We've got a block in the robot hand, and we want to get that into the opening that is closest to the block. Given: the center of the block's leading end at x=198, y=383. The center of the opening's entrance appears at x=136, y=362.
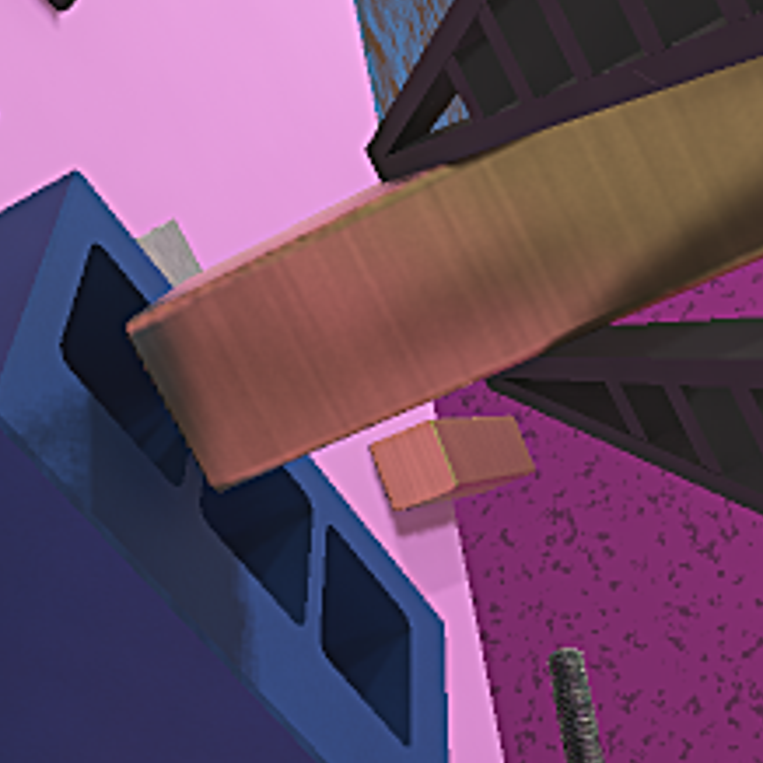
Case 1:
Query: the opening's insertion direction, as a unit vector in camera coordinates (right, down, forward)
[-0.83, 0.40, 0.39]
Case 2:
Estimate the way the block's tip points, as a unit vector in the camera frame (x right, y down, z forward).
[-0.83, 0.40, 0.39]
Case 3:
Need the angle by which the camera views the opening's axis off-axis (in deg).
63°
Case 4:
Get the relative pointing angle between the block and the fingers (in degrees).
53°
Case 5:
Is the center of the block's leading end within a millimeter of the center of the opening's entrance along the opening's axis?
No
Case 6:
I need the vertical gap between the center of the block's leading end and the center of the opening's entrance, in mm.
5 mm
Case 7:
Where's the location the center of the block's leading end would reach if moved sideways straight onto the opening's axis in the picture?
x=169, y=346
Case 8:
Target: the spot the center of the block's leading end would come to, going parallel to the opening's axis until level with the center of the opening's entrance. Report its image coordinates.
x=166, y=398
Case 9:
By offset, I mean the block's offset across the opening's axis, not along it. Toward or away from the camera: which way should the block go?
Toward the camera
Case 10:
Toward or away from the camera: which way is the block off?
Away from the camera
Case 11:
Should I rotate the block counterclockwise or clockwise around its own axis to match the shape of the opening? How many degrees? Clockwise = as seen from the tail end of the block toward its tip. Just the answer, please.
Counterclockwise, 23°
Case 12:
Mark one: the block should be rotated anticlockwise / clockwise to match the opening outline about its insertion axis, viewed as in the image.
anticlockwise
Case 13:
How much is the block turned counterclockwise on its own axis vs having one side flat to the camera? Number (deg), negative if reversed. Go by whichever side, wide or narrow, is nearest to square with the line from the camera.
8
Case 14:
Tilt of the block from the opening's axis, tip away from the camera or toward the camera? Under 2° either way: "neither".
neither
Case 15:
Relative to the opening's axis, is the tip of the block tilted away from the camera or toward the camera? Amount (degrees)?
0°
